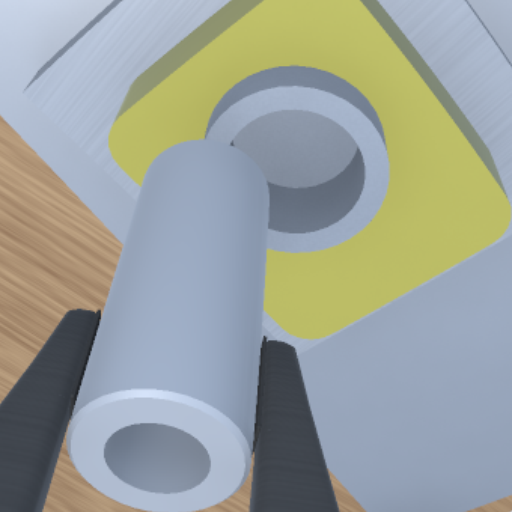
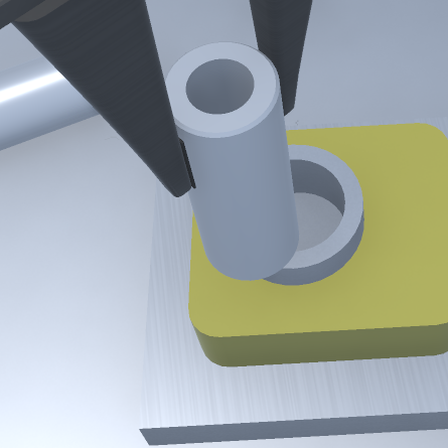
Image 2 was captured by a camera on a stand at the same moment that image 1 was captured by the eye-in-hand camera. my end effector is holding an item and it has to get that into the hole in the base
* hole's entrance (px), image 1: (294, 174)
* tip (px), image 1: (205, 196)
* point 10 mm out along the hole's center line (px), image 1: (293, 195)
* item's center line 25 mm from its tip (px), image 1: (194, 257)
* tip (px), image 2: (251, 236)
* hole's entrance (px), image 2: (292, 204)
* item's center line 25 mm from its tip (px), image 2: (243, 196)
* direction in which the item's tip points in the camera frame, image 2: [0.02, 0.59, 0.81]
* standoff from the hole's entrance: 10.5 mm
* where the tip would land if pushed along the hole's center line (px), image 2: (254, 251)
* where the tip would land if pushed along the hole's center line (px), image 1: (209, 174)

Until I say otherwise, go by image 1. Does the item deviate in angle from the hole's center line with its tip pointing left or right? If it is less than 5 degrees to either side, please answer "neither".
neither

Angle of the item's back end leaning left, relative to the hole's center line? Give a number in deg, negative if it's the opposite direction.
-1

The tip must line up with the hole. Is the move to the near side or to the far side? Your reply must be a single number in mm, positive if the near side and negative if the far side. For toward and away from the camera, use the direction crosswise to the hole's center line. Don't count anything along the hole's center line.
+3.3

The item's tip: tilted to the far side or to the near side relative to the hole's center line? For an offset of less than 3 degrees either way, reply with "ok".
ok

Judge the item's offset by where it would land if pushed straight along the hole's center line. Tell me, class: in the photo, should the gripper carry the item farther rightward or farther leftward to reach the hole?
It should carry it farther rightward.

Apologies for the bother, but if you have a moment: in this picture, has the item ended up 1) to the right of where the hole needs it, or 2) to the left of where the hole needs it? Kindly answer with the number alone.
2
